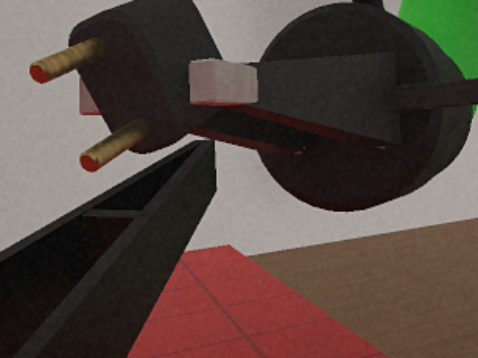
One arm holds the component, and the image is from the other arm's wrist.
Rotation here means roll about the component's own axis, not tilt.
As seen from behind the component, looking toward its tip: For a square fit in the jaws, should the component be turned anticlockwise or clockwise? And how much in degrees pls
14 degrees anticlockwise
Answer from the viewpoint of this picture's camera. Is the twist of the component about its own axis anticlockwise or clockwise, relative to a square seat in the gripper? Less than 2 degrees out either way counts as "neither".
anticlockwise
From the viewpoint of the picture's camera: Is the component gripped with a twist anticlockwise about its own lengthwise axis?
yes
